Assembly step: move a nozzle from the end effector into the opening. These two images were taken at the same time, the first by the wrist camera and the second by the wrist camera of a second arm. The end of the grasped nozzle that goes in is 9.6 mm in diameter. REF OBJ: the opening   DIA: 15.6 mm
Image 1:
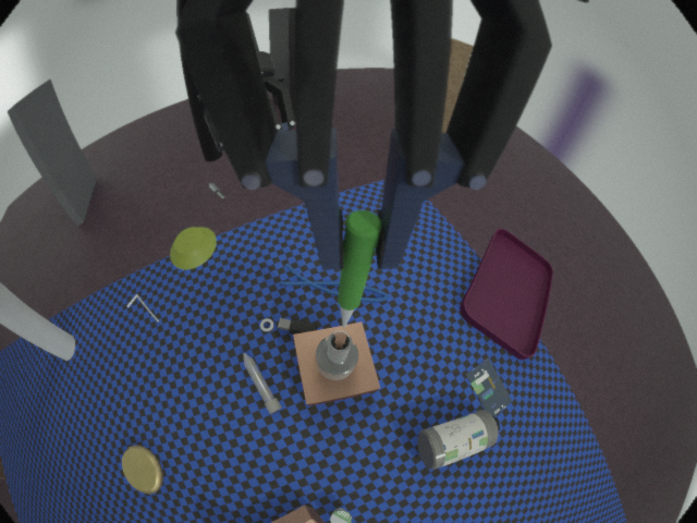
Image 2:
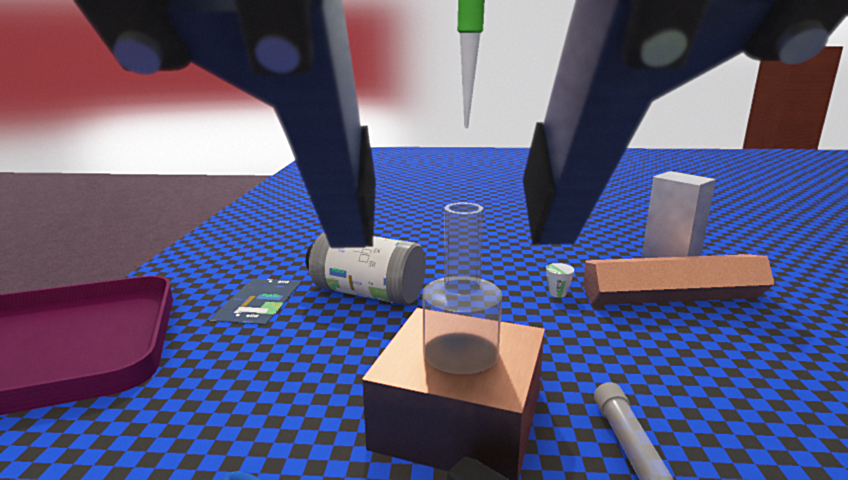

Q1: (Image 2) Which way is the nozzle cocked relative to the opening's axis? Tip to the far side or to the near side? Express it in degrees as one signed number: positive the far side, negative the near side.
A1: -0.9

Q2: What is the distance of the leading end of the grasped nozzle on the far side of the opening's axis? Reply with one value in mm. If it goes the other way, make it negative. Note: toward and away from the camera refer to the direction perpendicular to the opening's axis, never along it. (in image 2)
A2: 1.3

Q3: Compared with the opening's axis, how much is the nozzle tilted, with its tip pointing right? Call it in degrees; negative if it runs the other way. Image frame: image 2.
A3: -1.0
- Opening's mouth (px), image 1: (340, 340)
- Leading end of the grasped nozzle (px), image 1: (343, 326)
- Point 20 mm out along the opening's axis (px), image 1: (341, 333)
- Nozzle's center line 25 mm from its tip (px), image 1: (346, 313)
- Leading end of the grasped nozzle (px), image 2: (466, 128)
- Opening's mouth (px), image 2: (463, 208)
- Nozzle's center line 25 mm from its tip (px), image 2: (468, 74)
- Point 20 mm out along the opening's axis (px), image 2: (464, 169)
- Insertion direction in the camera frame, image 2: [0.01, 0.94, 0.34]
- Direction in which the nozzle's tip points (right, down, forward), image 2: [-0.01, 0.94, 0.33]
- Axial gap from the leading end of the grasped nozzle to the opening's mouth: 40.2 mm
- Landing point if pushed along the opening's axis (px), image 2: (464, 207)
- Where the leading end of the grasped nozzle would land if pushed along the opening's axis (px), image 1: (340, 342)
